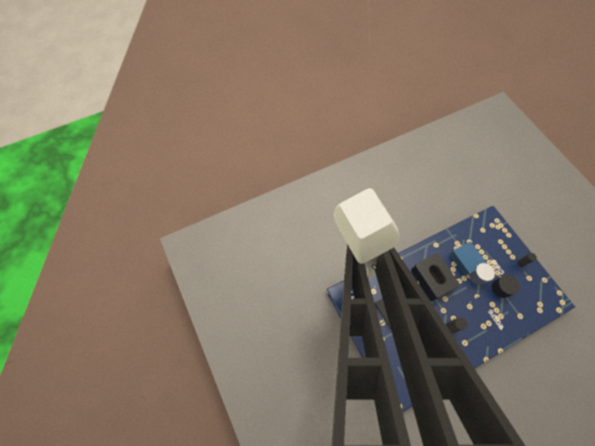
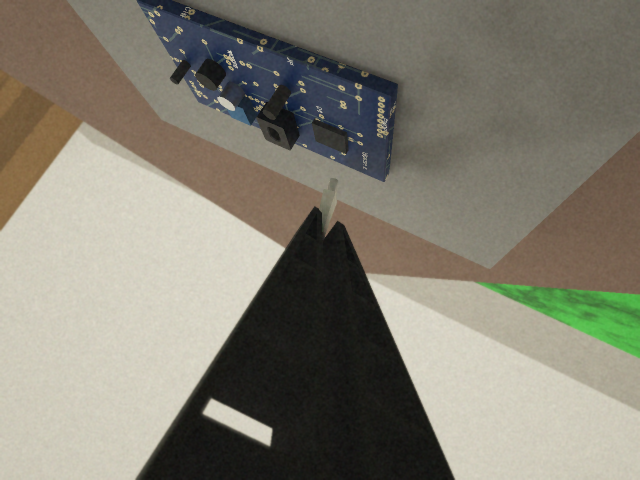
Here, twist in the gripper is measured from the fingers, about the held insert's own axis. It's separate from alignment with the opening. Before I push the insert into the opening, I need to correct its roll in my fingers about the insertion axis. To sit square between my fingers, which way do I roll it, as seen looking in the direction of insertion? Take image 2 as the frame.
Clockwise

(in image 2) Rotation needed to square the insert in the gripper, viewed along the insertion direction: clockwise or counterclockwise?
Clockwise

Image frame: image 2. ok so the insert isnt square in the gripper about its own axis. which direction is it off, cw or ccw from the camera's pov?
ccw

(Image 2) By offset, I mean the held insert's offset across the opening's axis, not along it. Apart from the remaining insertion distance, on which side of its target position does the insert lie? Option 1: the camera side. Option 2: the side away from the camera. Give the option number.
2

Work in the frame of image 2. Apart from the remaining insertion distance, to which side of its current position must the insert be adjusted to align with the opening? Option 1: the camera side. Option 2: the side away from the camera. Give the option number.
1

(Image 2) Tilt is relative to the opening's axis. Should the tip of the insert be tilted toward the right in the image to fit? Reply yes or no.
yes

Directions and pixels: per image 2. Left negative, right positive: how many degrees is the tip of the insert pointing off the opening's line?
-11.8°

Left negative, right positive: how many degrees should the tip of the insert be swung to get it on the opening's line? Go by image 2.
11.8°

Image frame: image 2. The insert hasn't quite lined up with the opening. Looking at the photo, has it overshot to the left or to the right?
It has overshot to the right.

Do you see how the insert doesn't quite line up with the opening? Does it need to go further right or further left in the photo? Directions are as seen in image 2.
It needs to go further left.

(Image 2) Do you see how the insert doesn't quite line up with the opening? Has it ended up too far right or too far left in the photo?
It's ended up too far right.

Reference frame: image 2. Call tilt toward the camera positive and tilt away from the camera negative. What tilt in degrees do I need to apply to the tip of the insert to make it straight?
+4.7°

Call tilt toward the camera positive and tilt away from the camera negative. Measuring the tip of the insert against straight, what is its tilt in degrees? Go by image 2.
-4.7°

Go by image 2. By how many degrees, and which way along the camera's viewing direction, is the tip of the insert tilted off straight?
4.7° away from the camera
